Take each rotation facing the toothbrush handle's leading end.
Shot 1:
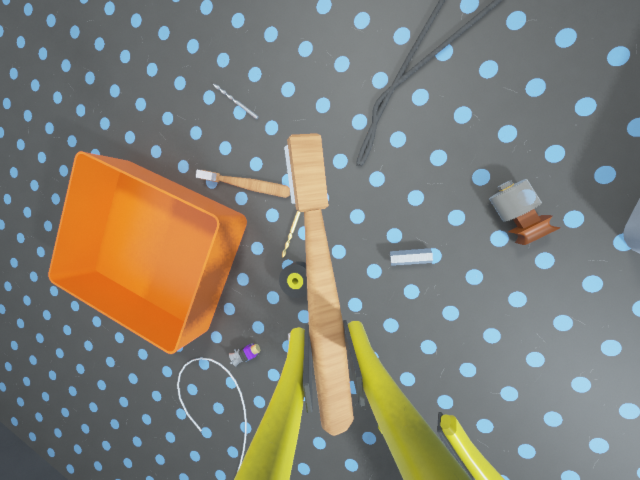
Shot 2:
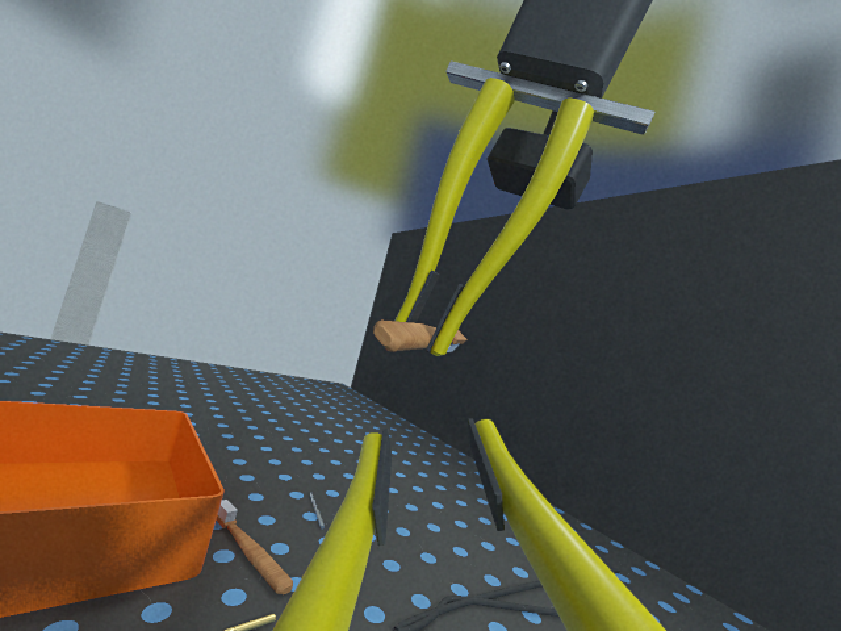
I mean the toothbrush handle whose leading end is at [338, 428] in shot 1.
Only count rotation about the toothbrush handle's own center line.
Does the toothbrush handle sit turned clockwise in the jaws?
Yes
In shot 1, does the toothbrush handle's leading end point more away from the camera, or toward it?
Away
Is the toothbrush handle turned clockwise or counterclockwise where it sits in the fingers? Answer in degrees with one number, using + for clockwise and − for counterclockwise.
18
